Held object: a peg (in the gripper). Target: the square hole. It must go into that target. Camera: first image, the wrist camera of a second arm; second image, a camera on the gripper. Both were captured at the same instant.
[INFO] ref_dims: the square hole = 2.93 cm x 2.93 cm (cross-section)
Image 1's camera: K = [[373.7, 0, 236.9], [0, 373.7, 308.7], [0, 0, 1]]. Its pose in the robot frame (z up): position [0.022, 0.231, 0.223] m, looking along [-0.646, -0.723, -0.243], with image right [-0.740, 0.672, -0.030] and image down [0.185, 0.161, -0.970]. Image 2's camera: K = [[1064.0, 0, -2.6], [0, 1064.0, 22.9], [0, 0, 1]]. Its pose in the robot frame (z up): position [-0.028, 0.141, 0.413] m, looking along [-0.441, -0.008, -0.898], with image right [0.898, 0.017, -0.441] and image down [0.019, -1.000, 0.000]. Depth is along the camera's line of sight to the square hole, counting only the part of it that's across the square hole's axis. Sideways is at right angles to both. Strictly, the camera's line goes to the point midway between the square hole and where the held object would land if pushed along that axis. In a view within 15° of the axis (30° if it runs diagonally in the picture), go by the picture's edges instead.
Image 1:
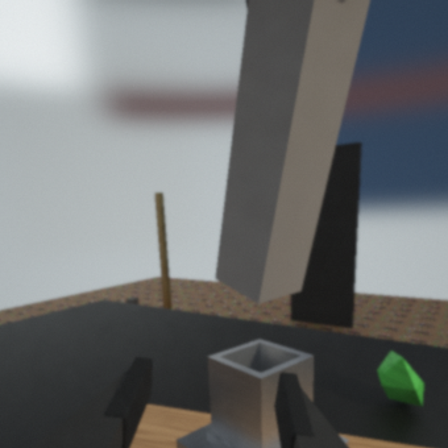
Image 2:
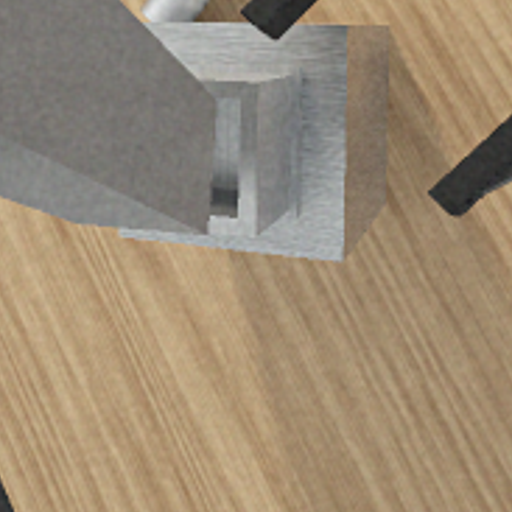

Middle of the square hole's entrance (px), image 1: [260, 356]
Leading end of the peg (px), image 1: [258, 284]
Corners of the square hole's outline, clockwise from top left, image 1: [219, 356], [259, 342], [301, 355], [260, 372]
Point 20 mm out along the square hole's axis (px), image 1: [259, 318]
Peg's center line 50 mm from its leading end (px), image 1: [277, 173]
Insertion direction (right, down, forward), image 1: [0.03, 0.97, 0.24]
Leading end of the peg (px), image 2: [146, 162]
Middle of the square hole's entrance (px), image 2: [181, 154]
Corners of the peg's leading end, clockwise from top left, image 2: [90, 95], [217, 100], [208, 235], [77, 224]
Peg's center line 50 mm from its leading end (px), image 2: [71, 116]
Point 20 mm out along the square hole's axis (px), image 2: [156, 163]
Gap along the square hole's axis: 37.3 mm
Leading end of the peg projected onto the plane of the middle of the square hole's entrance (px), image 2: [193, 145]
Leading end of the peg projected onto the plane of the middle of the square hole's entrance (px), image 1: [259, 359]
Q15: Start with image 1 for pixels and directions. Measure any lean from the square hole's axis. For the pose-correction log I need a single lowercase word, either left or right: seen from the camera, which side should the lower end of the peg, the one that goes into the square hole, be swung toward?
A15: right
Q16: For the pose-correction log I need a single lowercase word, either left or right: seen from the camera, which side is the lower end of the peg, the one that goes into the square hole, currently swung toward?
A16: left
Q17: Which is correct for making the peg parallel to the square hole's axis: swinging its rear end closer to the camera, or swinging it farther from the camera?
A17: Farther
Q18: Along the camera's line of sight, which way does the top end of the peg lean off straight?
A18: Toward the camera
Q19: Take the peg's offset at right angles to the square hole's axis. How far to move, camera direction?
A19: 4.1 mm away from the camera.
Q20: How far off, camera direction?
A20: 4.1 mm too close to the camera.
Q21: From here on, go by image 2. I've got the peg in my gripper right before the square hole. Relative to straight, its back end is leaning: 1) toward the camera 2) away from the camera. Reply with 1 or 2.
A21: 1
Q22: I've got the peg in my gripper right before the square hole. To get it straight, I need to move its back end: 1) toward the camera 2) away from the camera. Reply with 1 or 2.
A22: 2
